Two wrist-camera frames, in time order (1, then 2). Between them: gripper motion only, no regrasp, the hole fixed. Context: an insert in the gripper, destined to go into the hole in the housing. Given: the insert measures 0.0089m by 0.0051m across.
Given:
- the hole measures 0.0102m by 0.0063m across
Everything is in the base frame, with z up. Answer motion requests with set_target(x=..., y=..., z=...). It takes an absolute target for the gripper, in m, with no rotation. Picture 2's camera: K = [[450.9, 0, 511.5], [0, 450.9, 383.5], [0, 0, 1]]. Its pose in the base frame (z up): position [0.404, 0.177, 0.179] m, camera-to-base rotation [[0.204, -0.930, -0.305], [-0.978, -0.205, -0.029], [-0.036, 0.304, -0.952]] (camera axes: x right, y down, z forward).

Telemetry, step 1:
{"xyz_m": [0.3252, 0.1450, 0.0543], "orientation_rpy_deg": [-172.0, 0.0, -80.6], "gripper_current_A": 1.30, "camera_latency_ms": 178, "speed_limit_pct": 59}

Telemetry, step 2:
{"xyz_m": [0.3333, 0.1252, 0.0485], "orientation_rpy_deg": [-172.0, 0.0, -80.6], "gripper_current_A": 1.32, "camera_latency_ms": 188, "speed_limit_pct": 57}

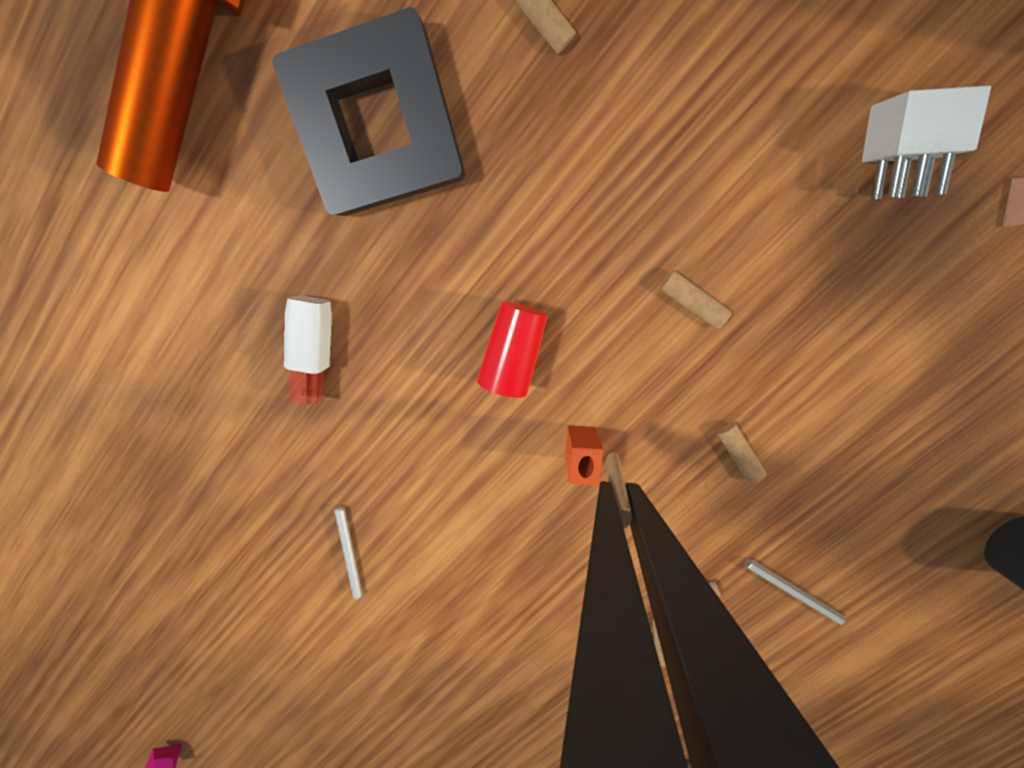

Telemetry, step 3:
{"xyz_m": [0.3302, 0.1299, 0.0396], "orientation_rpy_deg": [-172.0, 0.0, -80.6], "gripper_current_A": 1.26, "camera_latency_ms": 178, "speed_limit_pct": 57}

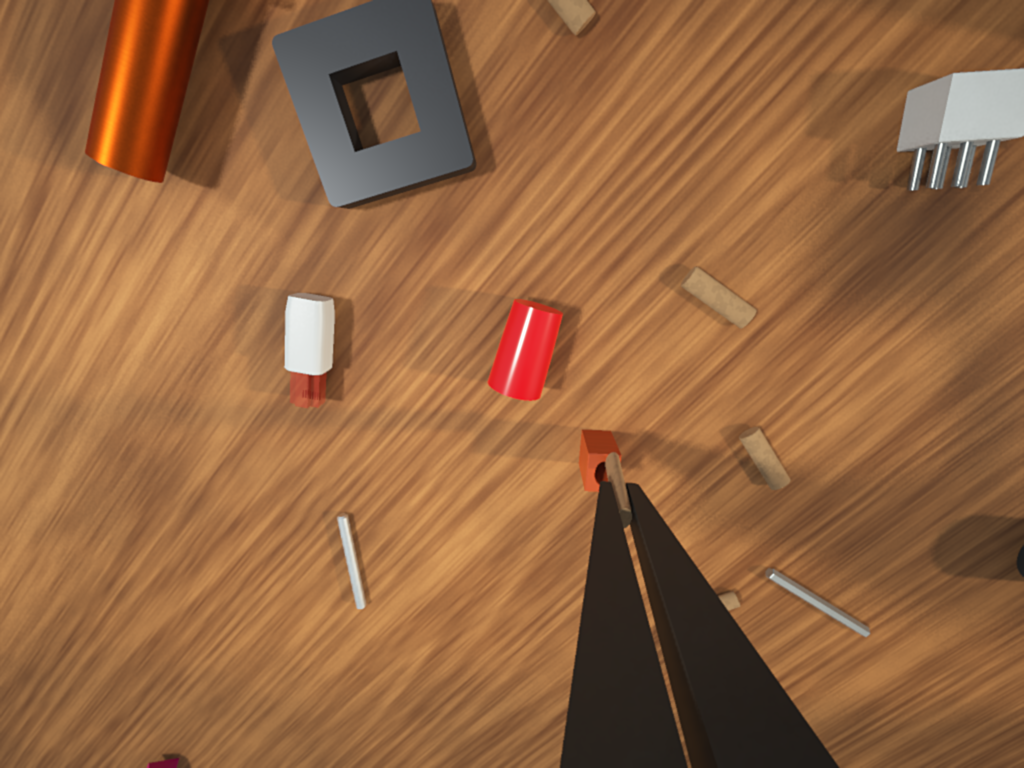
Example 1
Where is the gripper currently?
[0.3302, 0.1299, 0.0396]
